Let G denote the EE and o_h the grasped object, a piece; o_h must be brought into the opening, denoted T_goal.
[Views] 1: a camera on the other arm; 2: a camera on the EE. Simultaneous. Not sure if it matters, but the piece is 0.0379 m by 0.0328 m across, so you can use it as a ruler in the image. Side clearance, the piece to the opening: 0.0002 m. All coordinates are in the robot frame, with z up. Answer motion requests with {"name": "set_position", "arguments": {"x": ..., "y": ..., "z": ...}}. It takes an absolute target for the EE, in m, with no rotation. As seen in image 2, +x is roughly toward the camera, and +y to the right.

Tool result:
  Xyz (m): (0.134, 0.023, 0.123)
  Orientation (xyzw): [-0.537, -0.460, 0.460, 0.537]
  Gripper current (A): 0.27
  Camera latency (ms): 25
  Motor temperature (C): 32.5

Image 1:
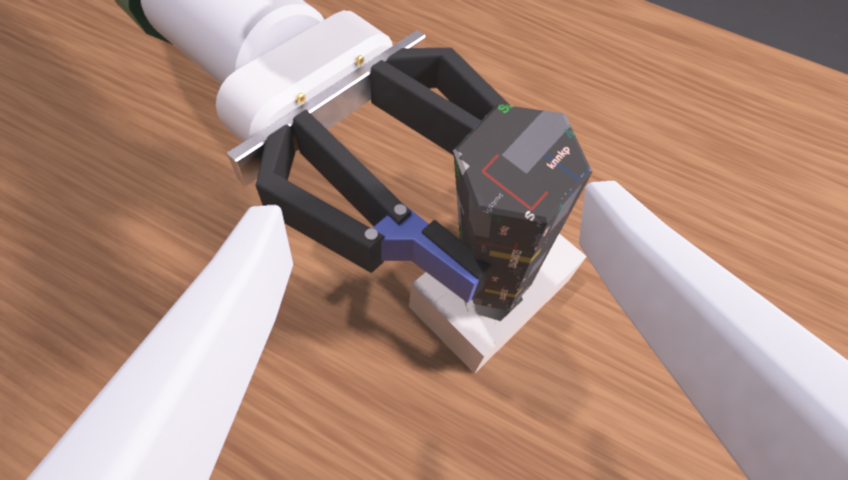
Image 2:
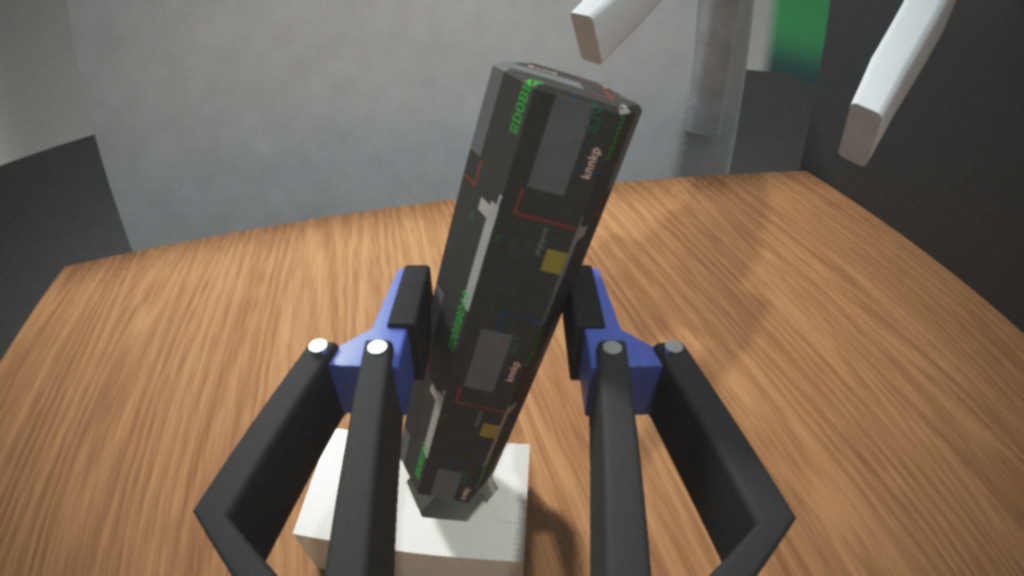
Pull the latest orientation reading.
[-0.537, -0.460, 0.460, 0.537]

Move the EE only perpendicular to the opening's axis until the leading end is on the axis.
{"name": "set_position", "arguments": {"x": 0.134, "y": 0.024, "z": 0.123}}

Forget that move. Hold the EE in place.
{"name": "set_position", "arguments": {"x": 0.134, "y": 0.023, "z": 0.123}}
